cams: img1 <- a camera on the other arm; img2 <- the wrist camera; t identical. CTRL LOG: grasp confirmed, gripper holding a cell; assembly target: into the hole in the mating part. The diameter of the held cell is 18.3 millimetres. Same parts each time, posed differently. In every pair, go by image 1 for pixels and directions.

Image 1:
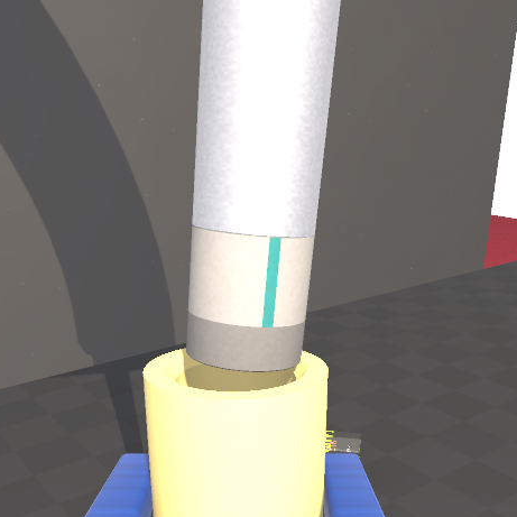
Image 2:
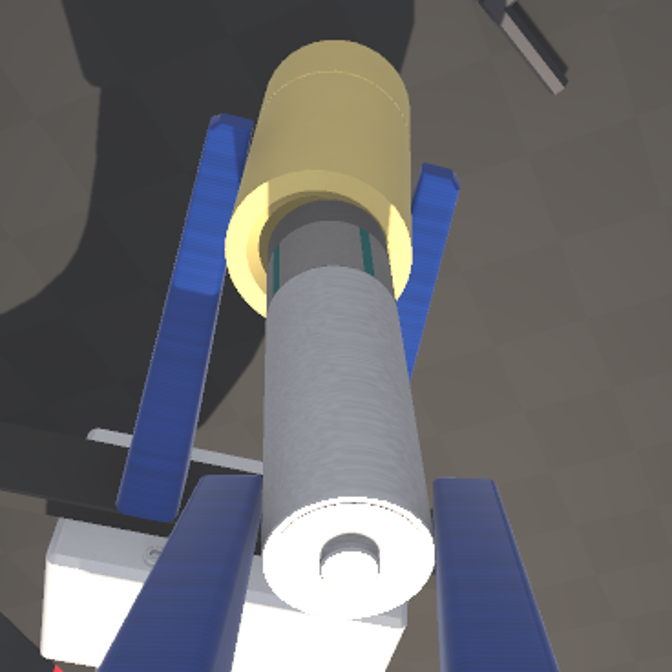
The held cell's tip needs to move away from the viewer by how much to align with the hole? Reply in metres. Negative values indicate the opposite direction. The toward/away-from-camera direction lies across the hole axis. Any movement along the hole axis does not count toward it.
-0.0017
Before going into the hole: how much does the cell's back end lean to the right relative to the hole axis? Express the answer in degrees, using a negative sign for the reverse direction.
5

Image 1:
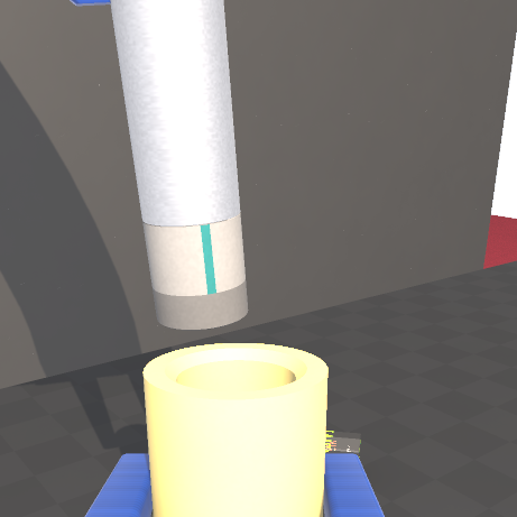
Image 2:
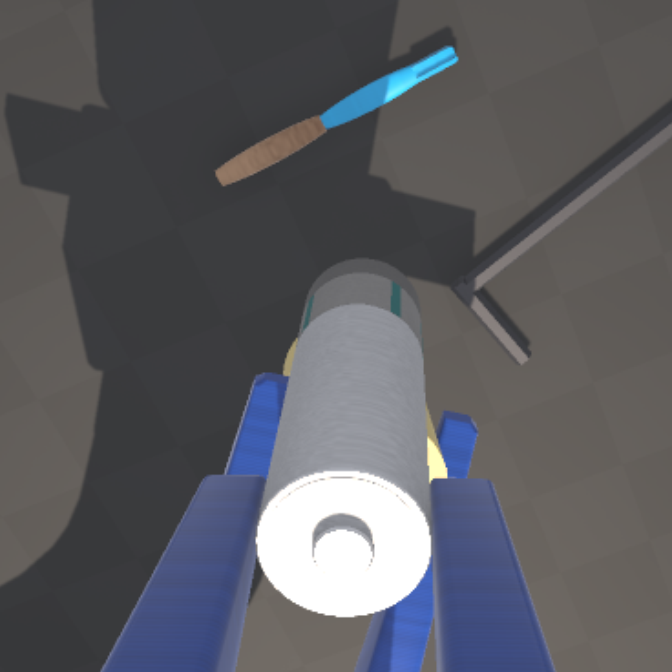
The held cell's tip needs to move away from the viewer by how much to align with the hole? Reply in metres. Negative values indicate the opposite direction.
-0.0313
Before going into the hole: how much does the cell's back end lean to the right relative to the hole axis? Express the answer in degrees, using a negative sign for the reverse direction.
-4
